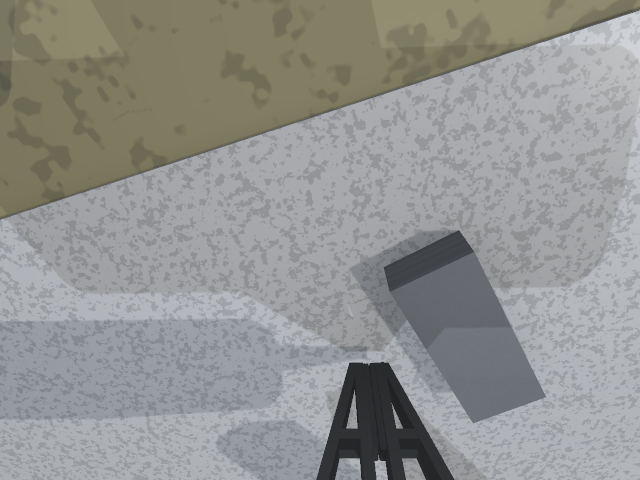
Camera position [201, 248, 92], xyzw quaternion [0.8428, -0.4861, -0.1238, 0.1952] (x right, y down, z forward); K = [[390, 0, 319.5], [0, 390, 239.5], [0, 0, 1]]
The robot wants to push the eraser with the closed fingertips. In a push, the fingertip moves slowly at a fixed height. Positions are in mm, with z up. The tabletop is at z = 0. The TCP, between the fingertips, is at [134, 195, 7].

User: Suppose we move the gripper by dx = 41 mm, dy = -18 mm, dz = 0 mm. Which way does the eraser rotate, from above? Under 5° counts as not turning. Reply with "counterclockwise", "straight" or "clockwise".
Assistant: clockwise
